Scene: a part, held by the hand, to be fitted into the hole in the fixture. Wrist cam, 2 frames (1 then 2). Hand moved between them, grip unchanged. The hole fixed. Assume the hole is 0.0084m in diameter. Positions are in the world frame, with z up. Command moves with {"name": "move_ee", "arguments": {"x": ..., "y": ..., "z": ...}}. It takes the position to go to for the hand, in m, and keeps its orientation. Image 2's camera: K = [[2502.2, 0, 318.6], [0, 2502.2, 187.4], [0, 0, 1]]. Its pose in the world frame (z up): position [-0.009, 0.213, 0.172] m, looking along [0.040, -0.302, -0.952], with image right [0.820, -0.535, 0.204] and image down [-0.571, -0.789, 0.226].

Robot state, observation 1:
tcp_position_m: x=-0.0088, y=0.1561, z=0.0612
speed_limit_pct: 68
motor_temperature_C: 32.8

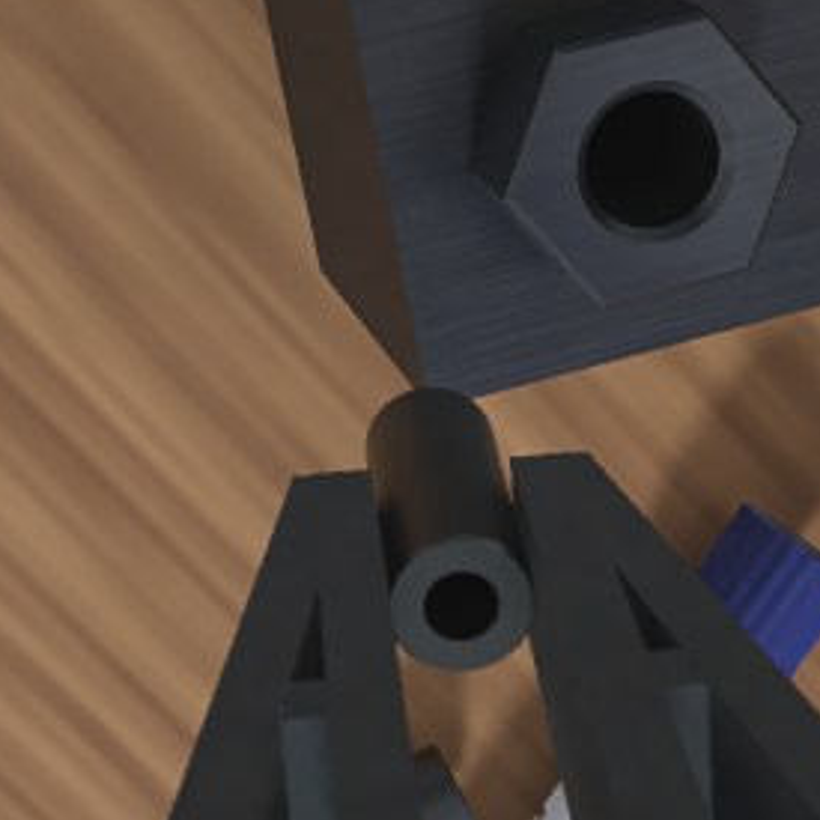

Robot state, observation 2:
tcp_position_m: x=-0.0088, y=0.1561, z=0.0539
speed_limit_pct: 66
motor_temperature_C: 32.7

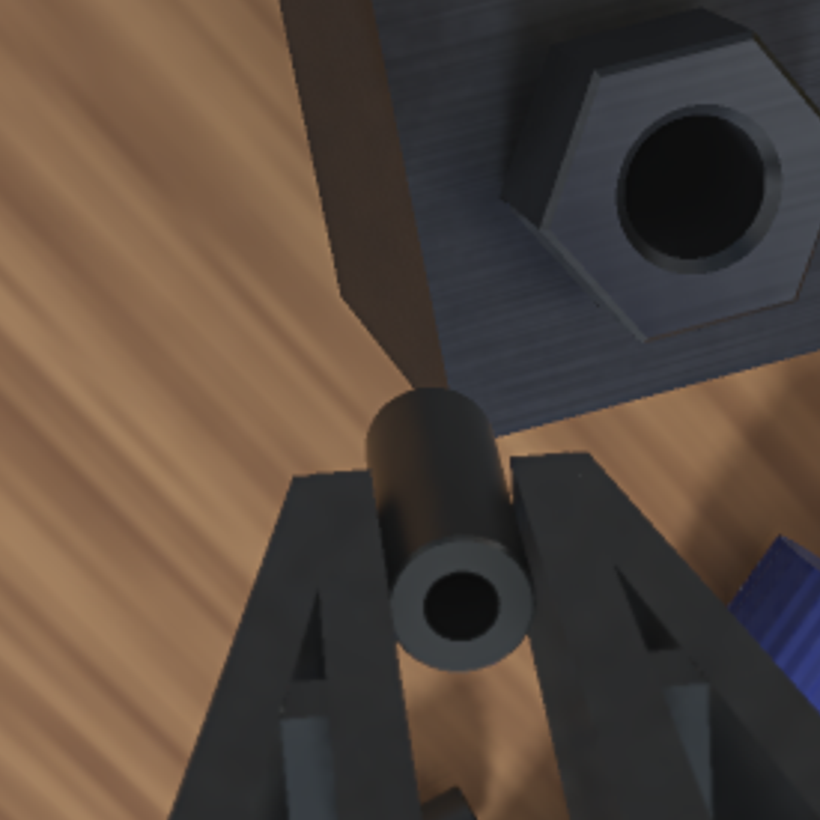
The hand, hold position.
{"name": "move_ee", "arguments": {"x": -0.0088, "y": 0.1561, "z": 0.0539}}
